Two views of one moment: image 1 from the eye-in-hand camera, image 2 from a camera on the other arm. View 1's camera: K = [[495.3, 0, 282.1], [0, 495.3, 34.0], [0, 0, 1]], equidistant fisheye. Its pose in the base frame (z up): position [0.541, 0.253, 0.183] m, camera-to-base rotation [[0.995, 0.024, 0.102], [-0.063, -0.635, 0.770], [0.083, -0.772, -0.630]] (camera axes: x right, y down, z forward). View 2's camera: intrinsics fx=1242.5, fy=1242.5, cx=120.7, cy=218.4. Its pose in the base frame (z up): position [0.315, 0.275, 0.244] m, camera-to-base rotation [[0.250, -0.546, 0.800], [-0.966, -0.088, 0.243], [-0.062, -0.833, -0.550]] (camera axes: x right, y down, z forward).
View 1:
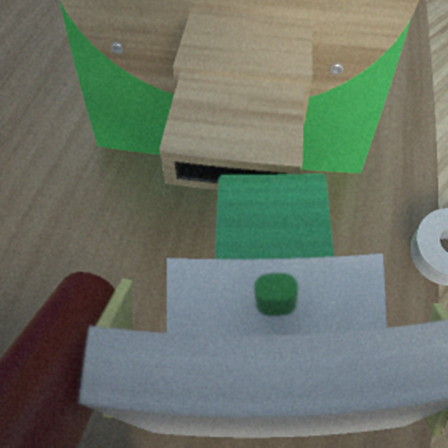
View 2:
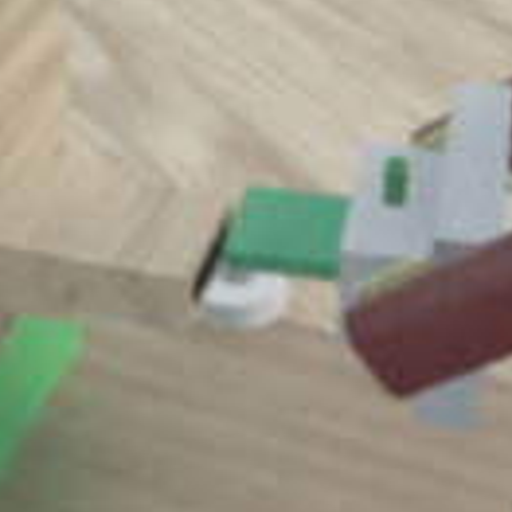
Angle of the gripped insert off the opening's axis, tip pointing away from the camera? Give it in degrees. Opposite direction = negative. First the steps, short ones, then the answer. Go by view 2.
If it were straight, the gripped insert would be seen about 76° from end-on
It's seen about 80° from end-on
Its tail end leans 80 - 76 = 4° farther from the camera, so its tip points closer to the camera
Answer: -4

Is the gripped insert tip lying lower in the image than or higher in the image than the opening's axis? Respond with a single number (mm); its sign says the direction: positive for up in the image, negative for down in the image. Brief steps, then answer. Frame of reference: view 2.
Tip at (234, 225), opening at (211, 261)
Gap along the axis ≈ 2.6 mm
Pushed straight in, it lands at (224, 223)
Its miss has a component of 39.6 px up in the image
Scale that way ≈ 4.34 px/mm
Offset = 39.6 / 4.34 = 9.1 mm
Answer: +9.1

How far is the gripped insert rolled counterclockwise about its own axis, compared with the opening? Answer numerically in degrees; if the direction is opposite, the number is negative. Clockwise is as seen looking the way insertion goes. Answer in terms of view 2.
+4

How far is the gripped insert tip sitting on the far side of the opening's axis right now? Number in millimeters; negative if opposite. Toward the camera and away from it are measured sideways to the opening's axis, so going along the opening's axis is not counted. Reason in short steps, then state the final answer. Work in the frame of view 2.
View 2: tip at (234, 225), opening at (211, 261)
View 1: tip at (272, 180), opening at (229, 176)
Let g be the gap along the axis, d the offset away from view 2's camera, and s the offset downward in view 2
s ≈ -9.1 mm
In view 2 it looks 4.1 mm out along the axis: 0.97 g + 0.25 d = 4.1
In view 1 it looks 10.2 mm across the axis (right is positive): 0.85 d - 0.53 s = 10.2
Solving: g = 2.6 mm, d = 6.3 mm
Answer: +6.3

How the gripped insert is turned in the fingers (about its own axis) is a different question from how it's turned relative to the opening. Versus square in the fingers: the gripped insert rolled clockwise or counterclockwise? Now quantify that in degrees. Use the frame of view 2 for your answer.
Counterclockwise, 6°

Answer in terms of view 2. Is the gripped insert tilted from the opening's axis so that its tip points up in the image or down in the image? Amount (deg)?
Down, 2°

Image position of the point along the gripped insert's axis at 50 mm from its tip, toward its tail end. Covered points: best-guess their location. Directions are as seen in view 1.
(278, 389)

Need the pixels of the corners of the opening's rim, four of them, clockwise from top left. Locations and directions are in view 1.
(176, 162), (283, 173), (281, 188), (178, 177)

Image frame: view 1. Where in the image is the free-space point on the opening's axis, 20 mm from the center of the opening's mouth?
(220, 247)

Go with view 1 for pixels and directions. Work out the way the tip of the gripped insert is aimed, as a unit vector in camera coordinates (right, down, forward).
[-0.03, -0.64, 0.77]

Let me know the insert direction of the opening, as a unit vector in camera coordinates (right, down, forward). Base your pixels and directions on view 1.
[0.04, -0.63, 0.78]

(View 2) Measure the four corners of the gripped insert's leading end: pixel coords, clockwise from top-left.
(244, 186), (245, 203), (224, 266), (223, 248)

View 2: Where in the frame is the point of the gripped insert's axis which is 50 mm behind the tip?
(456, 251)

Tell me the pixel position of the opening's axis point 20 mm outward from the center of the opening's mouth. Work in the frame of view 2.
(297, 275)

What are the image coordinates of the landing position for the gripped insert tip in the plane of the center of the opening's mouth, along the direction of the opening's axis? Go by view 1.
(272, 172)

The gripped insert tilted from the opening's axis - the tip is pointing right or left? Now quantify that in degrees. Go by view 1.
Left, 5°

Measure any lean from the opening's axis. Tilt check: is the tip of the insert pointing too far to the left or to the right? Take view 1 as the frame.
left
